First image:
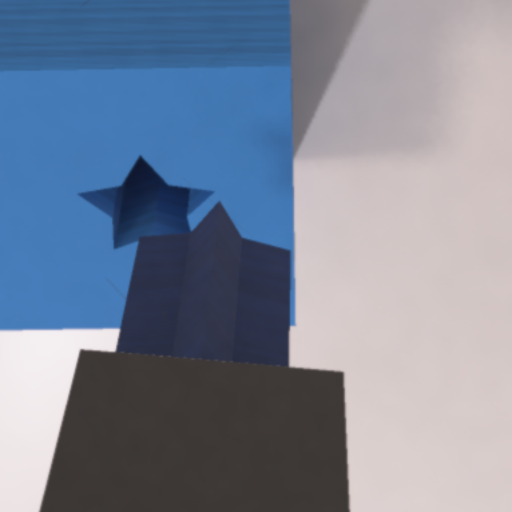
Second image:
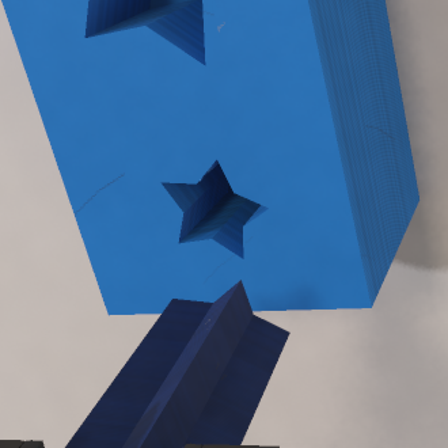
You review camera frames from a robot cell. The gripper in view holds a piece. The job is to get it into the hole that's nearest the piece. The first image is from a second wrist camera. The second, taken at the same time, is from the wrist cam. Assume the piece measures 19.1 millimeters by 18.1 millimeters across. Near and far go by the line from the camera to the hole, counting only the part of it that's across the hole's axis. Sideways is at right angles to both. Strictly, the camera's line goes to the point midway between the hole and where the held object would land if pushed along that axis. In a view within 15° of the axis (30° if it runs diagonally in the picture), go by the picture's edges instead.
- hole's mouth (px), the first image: (148, 208)
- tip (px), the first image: (213, 261)
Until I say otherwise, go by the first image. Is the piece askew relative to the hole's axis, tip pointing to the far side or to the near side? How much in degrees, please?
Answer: 6° to the far side
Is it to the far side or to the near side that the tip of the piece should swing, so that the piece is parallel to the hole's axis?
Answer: near side
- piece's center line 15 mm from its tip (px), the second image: (190, 397)
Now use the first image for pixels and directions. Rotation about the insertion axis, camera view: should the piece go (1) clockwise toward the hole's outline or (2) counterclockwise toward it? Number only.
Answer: 2
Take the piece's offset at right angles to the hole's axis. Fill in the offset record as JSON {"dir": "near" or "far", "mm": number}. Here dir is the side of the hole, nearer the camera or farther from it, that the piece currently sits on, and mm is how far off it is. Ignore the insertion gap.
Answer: {"dir": "near", "mm": 10.9}
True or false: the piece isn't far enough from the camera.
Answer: True
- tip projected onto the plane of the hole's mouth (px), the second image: (275, 263)
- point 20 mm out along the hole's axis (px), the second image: (153, 275)
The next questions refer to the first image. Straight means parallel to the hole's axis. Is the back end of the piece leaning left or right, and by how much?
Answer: Left, 2°
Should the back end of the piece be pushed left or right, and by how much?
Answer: Right, 2°
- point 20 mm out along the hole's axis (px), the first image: (133, 314)
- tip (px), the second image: (227, 331)
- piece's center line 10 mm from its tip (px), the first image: (207, 318)
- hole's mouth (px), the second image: (213, 211)
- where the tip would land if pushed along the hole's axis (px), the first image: (220, 161)
